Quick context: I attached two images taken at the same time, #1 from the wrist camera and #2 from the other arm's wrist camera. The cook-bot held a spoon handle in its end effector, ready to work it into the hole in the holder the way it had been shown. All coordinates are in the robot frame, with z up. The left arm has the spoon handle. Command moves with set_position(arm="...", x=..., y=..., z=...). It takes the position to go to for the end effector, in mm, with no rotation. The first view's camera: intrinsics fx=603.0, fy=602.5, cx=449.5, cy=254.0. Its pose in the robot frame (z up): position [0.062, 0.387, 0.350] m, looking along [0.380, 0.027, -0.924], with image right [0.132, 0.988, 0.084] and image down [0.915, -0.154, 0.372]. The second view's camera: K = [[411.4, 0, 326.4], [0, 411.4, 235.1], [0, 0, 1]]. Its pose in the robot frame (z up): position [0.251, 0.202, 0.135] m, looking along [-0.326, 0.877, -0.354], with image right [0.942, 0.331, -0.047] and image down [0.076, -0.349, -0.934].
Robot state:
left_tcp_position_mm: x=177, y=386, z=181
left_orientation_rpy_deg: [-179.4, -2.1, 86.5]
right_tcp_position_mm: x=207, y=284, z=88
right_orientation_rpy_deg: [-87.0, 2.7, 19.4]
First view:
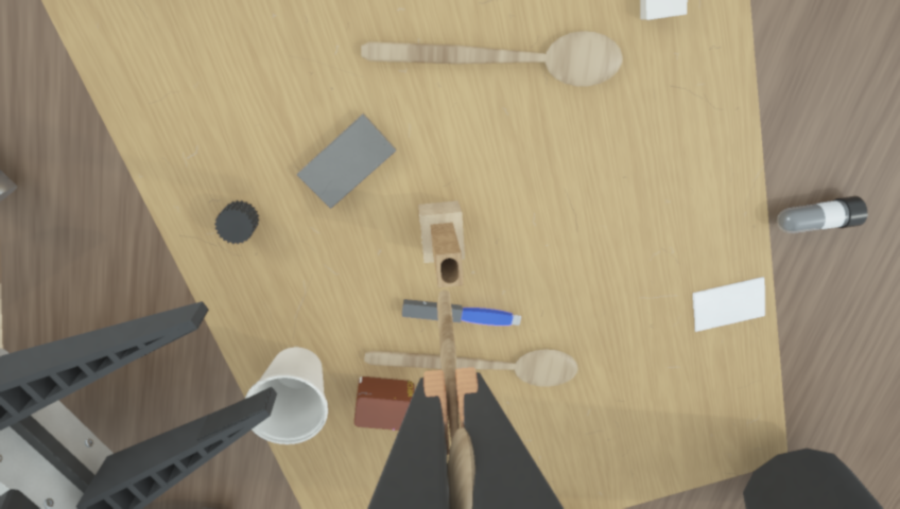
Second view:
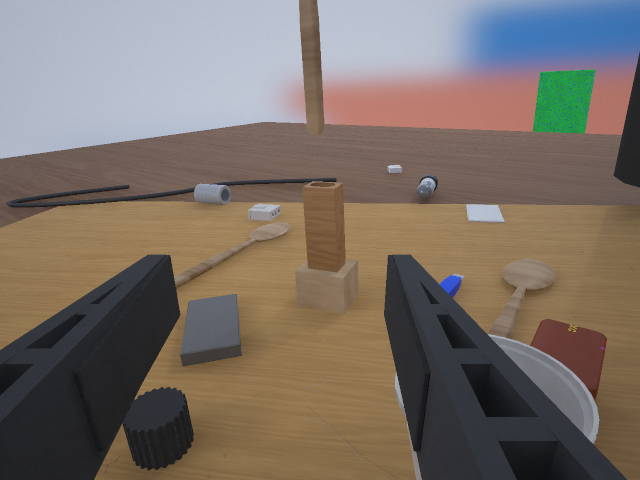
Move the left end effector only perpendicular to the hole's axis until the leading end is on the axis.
set_position(arm="left", x=177, y=391, z=181)
